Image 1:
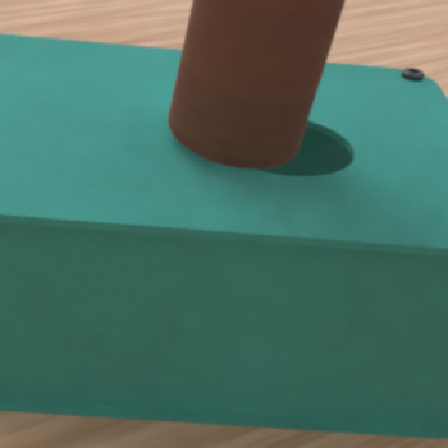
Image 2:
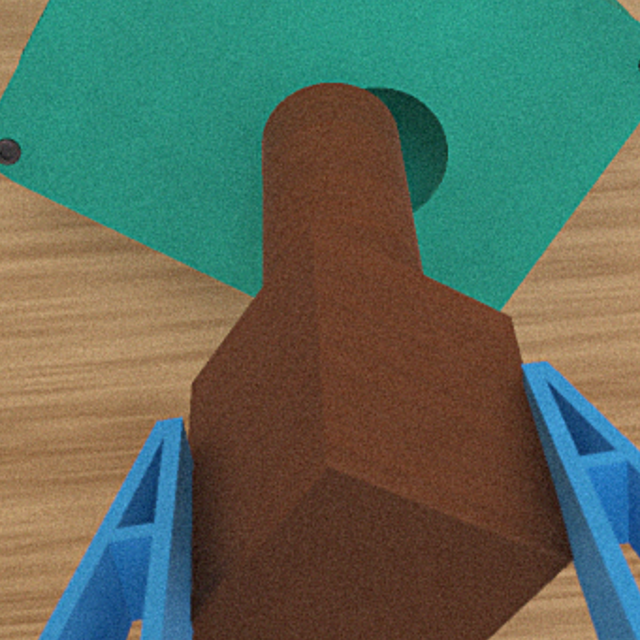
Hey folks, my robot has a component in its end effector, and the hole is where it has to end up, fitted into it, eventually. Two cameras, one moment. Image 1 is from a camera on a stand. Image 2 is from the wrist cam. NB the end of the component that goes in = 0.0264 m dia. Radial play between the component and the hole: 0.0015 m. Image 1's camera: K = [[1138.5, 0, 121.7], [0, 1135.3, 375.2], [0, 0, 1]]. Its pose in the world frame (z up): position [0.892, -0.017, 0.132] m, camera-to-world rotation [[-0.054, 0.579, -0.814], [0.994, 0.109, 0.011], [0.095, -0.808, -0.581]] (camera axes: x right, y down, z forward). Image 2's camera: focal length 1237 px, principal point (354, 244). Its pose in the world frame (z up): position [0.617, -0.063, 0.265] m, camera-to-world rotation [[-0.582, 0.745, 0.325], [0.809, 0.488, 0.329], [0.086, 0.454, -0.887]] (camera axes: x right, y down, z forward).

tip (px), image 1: (234, 130)
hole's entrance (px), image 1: (280, 143)
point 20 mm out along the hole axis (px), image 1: (299, 44)
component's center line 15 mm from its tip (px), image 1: (252, 61)
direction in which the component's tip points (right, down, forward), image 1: [-0.16, 0.71, 0.69]
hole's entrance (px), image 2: (374, 158)
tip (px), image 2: (330, 143)
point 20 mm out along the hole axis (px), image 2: (385, 201)
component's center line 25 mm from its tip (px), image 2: (337, 216)
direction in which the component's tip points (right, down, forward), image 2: [-0.06, -0.59, 0.81]
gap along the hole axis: 2.2 mm
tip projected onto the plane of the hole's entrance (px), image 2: (329, 138)
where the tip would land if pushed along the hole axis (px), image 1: (232, 140)

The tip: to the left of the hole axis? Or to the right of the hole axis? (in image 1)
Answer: left

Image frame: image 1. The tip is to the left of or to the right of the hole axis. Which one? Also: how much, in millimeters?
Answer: 9.4 mm left

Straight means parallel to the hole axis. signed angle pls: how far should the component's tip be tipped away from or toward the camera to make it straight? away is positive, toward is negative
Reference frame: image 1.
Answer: -7°

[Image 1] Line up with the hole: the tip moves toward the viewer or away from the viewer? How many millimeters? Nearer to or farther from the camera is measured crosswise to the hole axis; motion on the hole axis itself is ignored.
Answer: 2.5 mm away

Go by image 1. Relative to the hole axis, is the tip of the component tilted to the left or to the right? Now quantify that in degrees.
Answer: 5° left

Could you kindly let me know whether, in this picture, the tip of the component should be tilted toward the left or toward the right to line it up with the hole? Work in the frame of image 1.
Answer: The tip should be tilted toward the right.
